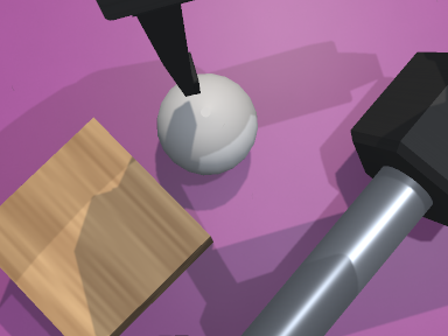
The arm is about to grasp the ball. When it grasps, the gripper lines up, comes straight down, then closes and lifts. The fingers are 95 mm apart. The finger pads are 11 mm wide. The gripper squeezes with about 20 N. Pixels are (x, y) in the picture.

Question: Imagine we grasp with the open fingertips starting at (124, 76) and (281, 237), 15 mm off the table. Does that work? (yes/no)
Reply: yes
